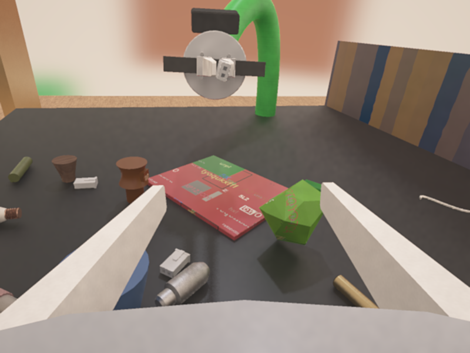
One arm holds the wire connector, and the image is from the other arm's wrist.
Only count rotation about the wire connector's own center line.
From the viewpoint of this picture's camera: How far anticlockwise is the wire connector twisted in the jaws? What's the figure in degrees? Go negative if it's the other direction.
-14.9

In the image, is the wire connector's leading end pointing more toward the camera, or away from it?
toward
